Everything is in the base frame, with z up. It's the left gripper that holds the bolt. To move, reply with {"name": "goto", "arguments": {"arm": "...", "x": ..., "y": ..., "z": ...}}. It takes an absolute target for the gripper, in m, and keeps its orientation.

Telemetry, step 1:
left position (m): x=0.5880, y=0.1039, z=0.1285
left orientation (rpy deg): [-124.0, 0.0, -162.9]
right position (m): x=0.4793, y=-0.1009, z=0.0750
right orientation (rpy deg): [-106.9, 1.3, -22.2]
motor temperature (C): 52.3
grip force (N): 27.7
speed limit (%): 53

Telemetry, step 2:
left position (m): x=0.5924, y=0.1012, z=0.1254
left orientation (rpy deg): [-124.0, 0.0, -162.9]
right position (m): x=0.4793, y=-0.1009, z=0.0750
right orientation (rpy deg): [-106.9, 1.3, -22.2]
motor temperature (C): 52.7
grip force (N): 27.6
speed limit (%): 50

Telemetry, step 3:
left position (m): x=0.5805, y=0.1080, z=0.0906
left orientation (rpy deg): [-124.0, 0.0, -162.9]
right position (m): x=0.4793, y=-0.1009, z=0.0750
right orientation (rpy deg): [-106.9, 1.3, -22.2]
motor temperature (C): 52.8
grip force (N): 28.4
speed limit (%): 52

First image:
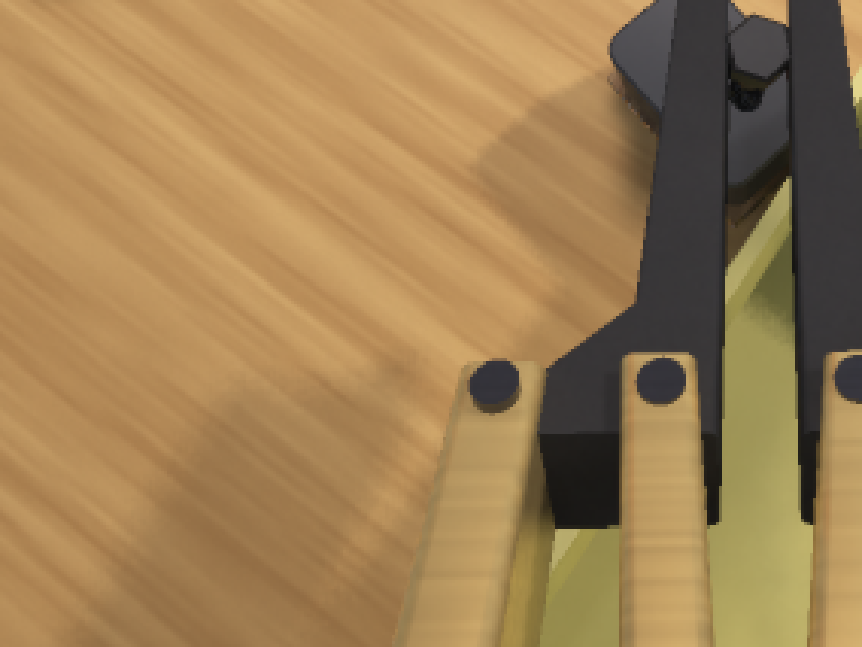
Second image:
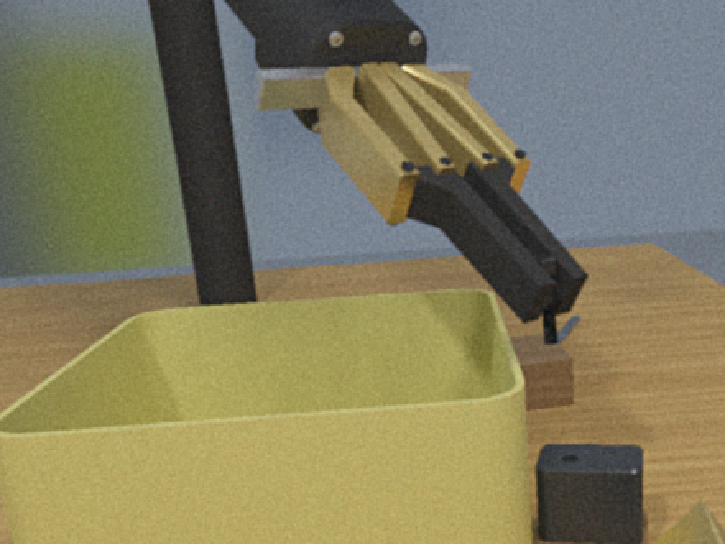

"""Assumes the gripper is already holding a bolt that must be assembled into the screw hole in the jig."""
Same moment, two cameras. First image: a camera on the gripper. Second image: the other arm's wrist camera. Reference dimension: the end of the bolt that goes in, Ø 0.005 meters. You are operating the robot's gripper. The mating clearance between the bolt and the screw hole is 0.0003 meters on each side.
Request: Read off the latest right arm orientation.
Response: [-106.9, 1.3, -22.2]
